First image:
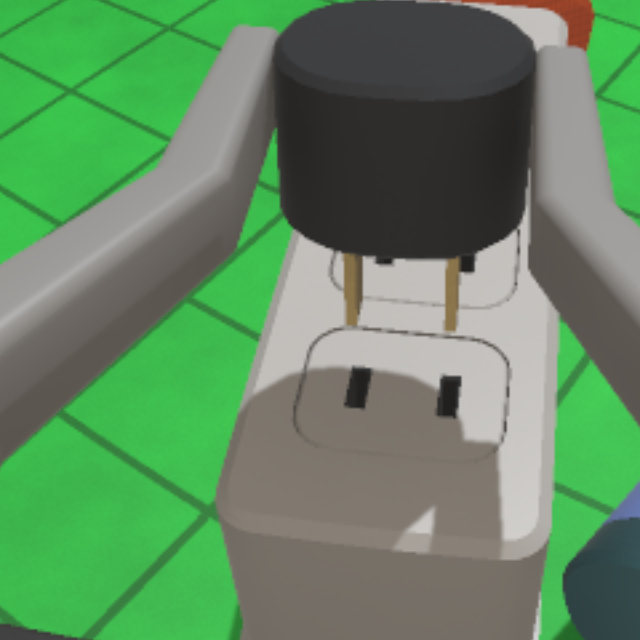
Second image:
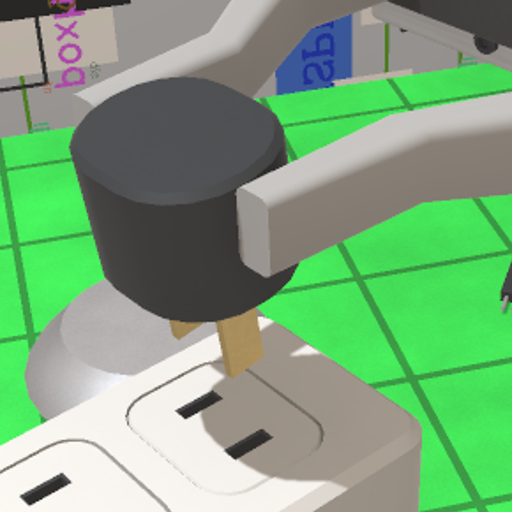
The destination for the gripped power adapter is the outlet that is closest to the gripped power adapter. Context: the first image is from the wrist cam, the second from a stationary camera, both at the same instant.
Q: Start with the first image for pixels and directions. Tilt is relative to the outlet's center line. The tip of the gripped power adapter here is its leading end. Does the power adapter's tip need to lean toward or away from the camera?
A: It needs to lean away from the camera.
